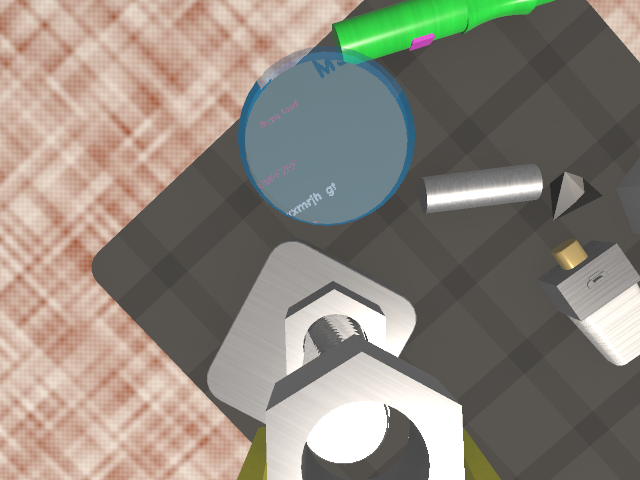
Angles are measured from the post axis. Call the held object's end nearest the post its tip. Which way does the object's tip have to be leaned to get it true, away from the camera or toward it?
Toward
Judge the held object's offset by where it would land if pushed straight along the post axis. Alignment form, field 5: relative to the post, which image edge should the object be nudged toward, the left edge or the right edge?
Left edge
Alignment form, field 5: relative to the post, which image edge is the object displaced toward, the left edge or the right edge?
Right edge
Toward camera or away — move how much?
0.6 mm away from the camera.
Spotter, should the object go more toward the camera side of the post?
No
